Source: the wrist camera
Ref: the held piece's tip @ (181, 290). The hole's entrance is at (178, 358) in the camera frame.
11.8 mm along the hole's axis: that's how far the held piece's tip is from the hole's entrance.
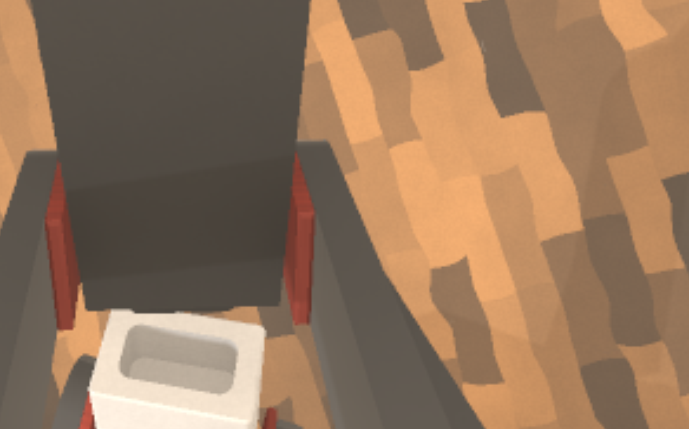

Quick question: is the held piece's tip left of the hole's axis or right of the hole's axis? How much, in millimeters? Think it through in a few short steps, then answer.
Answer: Leading end at (181, 290), hole at (178, 358)
Gap along the axis ≈ 11.8 mm
Pushed straight in, it lands at (183, 332)
Its miss has a component of 5.6 px right
Scale that way ≈ 6.2 px/mm
Offset = 5.6 / 6.2 = 0.9 mm
So: 0.9 mm right

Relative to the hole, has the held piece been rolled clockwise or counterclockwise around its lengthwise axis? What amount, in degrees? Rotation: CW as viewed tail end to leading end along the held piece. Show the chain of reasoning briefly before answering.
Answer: Across its leading end, its midline runs from (129, 291) to (233, 288)
Matched to the hole, that would run from (130, 282) to (233, 298)
So it's rolled about 13° counterclockwise
So: 13° counterclockwise

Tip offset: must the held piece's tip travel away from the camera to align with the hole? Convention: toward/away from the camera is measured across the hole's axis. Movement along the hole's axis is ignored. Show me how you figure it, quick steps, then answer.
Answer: Leading end at (181, 290), hole at (178, 358)
Gap along the axis ≈ 11.8 mm
Pushed straight in, it lands at (183, 332)
Its miss has a component of 25.8 px away from the camera
Scale that way ≈ 5.46 px/mm
Offset = 25.8 / 5.46 = 4.7 mm
So: no

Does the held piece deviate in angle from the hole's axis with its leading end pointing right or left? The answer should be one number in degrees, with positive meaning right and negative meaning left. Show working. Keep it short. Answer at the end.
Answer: Leading end at (181, 290)
50 mm back along its center line: (171, 32)
If it were straight, that would be at (171, 32)
The difference has a component of 0.0 px right
At about 8.87 px/mm, that's 0.0 / 8.87 = 0.0 mm
Its tail end leans asin(0.0 / 50) = 0° that way
So: 0

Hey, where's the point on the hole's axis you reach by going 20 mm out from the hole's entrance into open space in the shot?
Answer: (175, 284)
